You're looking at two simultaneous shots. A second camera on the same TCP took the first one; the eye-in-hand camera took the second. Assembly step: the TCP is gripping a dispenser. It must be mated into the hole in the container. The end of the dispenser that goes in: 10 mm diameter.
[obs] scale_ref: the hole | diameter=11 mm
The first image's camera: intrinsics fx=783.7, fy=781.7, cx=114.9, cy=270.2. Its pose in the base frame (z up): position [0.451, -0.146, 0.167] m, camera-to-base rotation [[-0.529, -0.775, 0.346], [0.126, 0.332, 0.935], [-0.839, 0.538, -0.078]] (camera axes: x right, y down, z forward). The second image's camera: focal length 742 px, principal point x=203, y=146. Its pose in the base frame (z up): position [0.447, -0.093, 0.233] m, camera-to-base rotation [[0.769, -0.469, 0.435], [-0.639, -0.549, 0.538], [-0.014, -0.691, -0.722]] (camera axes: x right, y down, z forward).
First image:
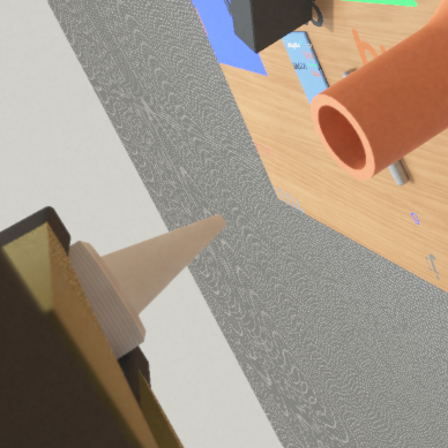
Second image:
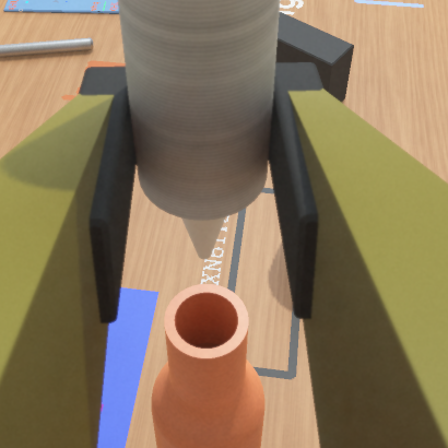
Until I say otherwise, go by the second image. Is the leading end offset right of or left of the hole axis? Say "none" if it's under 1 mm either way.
none

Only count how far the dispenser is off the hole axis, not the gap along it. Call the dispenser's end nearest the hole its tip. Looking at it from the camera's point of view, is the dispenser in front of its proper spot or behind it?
front
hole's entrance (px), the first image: x=341, y=137
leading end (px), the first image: x=222, y=219
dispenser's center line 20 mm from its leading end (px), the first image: x=103, y=295
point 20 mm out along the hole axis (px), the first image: x=228, y=210
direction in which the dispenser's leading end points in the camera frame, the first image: [0.84, -0.54, 0.08]
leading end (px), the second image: x=204, y=253
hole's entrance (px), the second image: x=206, y=319
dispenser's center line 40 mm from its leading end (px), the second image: x=199, y=40
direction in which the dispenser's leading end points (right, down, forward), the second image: [0.01, 0.69, 0.72]
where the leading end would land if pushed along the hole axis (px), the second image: x=206, y=329
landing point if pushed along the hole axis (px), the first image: x=348, y=139

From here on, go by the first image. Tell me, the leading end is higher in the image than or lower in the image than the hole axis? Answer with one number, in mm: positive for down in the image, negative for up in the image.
0.7

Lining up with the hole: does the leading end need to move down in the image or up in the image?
up

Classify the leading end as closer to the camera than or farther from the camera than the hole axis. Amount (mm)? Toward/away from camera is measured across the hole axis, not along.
closer, 1.7 mm
